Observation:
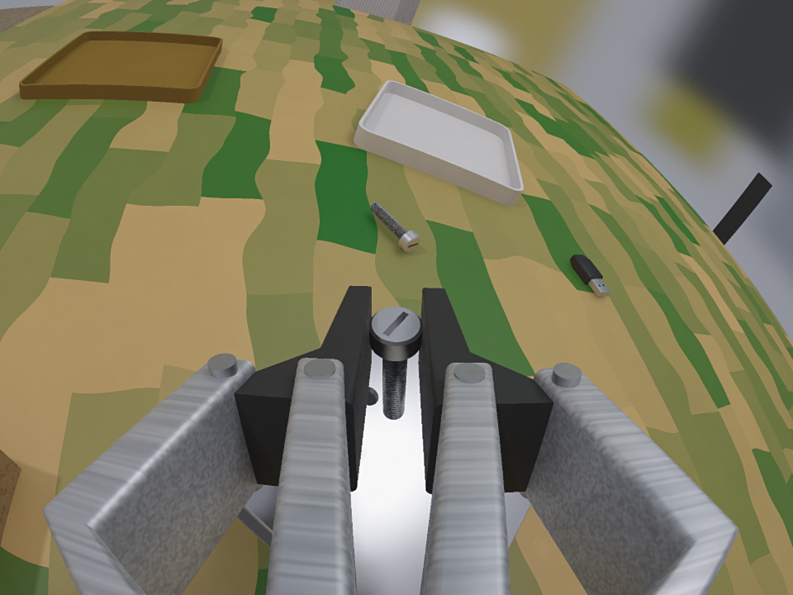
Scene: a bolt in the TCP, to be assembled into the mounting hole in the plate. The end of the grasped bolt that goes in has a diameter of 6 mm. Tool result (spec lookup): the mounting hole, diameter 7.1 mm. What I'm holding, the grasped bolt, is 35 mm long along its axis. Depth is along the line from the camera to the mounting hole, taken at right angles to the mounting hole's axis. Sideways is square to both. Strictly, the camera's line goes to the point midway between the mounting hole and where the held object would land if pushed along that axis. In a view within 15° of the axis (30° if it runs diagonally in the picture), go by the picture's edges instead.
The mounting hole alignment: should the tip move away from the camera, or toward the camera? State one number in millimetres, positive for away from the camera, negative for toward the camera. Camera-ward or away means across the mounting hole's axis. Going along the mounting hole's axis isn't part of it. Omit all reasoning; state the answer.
10.7

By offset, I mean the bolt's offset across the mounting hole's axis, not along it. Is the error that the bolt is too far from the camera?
No

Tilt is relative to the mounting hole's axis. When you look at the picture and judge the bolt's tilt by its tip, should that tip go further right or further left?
The tip should go further left.
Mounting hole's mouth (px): [368, 395]
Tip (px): [393, 411]
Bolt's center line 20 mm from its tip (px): [394, 367]
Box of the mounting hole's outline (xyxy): [357, 386, 378, 405]
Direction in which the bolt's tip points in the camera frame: [-0.02, 0.73, 0.68]
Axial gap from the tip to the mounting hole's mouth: 16.4 mm
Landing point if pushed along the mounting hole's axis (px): [376, 435]
